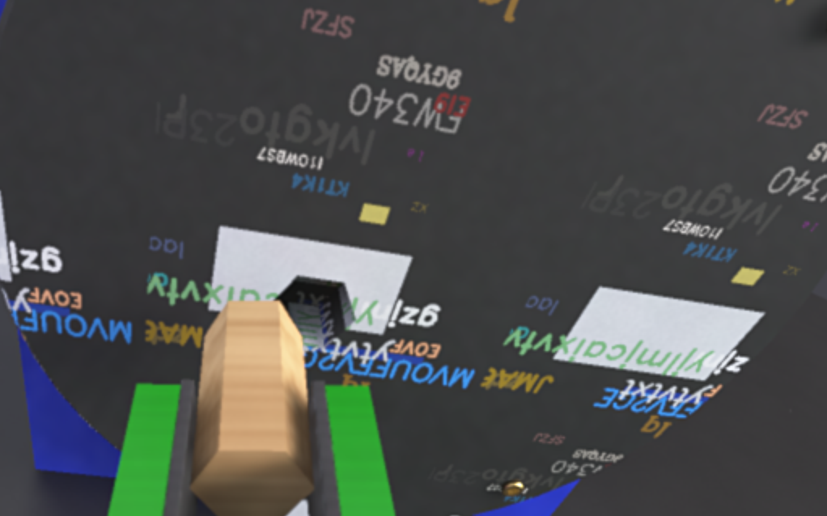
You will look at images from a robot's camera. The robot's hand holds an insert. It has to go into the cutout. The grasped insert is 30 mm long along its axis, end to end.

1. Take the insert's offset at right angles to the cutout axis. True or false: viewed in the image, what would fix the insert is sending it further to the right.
True
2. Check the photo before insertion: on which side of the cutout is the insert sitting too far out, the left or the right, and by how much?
The left, 9 mm
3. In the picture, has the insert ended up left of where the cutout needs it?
Yes
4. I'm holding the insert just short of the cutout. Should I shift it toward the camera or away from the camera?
I should shift it away from the camera.
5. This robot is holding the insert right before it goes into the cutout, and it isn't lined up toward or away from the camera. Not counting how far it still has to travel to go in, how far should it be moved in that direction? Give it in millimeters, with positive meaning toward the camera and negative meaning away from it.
-3 mm
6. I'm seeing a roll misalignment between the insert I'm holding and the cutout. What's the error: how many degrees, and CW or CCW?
9° CCW
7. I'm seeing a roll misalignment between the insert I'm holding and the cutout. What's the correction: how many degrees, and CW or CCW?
9° CW
